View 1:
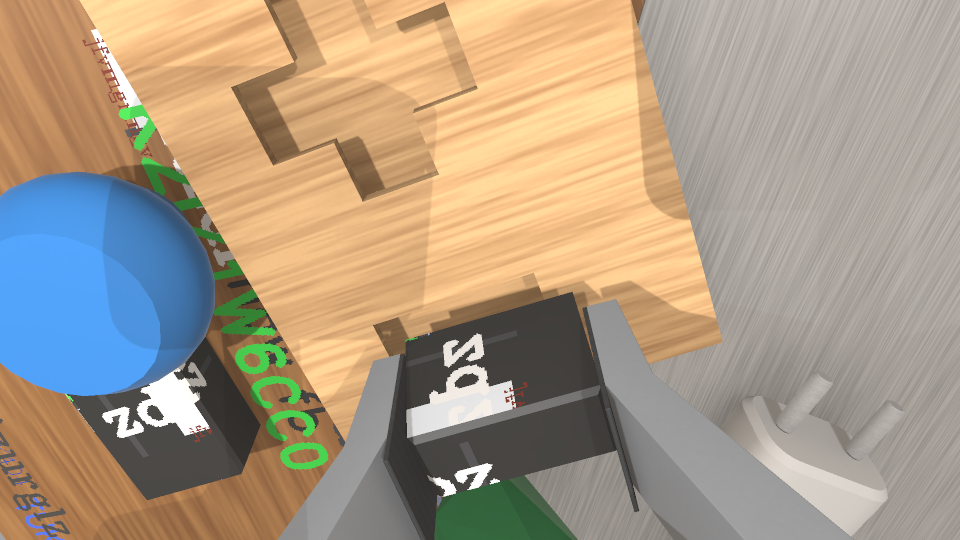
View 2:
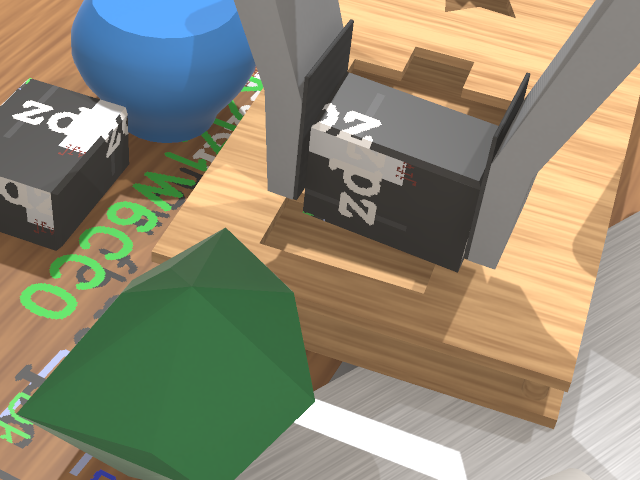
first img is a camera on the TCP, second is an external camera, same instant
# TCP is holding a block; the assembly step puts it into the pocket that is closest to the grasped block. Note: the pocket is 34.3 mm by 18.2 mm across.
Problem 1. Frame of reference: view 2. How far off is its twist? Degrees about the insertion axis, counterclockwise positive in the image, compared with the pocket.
-4

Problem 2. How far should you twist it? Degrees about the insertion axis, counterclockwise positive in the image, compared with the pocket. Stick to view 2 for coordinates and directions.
+4

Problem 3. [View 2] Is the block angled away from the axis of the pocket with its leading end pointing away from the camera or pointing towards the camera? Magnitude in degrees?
Away, 9°

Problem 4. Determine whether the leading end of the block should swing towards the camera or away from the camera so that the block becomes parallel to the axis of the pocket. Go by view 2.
Towards

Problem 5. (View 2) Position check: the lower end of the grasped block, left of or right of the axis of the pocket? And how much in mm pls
Right, 7 mm

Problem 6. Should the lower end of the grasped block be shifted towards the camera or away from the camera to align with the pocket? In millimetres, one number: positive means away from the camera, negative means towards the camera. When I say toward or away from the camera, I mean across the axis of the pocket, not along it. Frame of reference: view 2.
0

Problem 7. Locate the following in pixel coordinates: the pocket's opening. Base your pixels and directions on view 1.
(468, 335)

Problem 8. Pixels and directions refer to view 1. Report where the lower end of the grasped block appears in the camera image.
(499, 343)

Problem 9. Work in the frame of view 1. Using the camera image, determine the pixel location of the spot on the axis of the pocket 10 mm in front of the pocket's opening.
(467, 364)

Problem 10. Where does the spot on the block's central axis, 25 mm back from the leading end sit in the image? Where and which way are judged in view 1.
(516, 443)

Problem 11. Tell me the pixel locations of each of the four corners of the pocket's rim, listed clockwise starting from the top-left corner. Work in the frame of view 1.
(372, 325), (533, 272), (562, 345), (408, 392)

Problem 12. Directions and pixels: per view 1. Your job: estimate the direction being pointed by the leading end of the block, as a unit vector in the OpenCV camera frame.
[-0.09, -0.59, 0.81]

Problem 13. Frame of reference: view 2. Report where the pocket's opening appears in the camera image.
(354, 239)

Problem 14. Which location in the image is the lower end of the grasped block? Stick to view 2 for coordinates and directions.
(393, 216)

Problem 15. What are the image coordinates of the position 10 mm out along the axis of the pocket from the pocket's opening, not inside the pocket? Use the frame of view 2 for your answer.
(359, 202)

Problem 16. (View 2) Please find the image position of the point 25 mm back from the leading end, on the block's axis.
(411, 128)

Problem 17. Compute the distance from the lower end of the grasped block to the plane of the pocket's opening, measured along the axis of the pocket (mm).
8 mm

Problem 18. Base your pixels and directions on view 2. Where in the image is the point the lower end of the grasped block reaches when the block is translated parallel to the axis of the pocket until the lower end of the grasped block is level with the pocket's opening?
(388, 245)

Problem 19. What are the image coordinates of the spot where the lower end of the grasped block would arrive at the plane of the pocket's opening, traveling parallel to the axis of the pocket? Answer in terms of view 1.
(498, 321)

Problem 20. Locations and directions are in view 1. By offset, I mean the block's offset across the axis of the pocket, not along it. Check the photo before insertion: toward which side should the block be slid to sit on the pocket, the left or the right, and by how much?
The left, 6 mm

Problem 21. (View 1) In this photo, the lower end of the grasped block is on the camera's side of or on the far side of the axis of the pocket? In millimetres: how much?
Camera's side, 3 mm

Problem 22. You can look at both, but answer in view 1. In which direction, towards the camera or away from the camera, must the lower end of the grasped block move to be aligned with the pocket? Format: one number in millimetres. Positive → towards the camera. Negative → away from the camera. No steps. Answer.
-3
